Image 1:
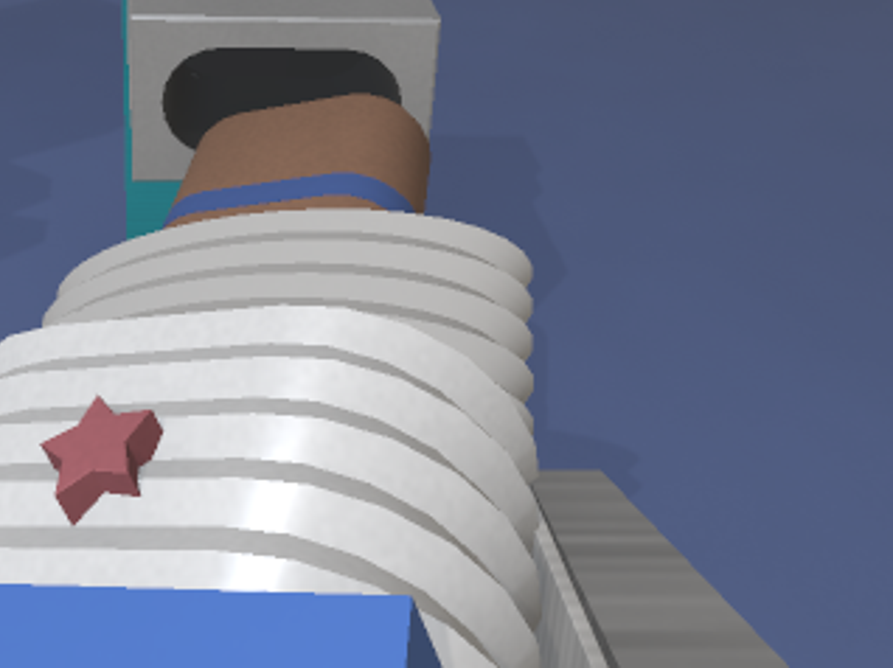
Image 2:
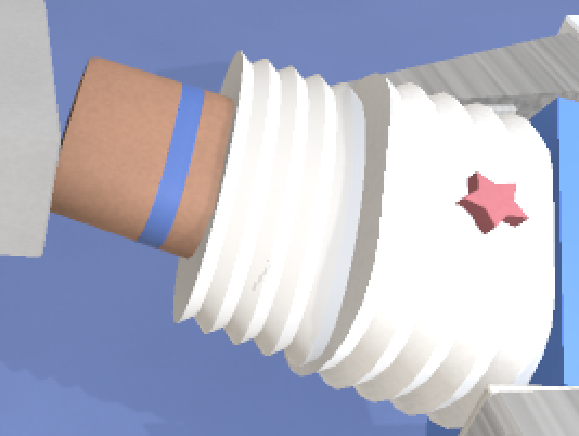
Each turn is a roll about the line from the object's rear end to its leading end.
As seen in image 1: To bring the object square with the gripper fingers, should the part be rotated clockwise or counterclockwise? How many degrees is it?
22° clockwise
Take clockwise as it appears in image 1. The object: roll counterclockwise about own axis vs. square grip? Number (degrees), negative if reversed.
22
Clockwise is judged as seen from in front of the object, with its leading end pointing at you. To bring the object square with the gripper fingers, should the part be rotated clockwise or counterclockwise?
Counterclockwise
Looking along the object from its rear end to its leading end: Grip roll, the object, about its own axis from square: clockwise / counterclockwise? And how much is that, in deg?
22° counterclockwise
